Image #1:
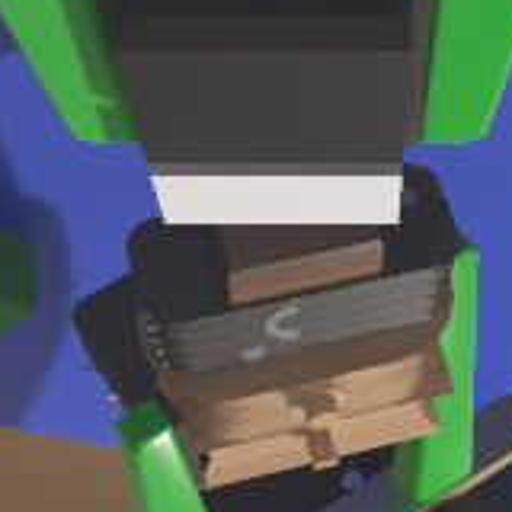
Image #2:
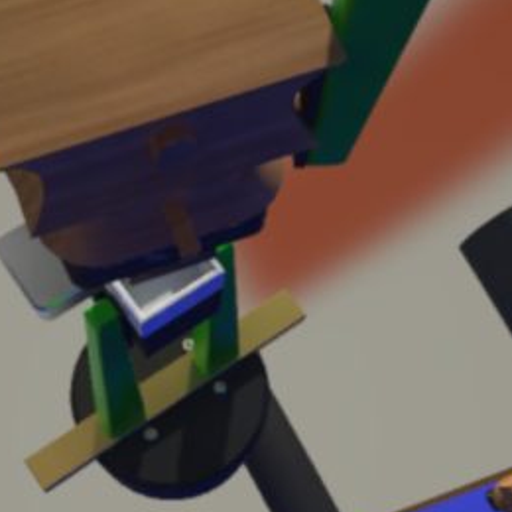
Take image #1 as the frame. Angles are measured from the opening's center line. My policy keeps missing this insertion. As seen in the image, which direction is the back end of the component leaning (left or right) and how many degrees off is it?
Left, 2 degrees

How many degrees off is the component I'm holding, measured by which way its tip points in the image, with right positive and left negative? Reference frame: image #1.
2°

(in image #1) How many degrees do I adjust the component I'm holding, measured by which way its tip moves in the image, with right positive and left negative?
-2°

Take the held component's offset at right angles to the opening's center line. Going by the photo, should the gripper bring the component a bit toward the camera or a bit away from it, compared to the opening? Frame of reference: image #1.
A bit toward the camera, 1.8 mm.

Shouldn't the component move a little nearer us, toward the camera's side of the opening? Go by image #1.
Yes

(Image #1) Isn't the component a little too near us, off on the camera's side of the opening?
No
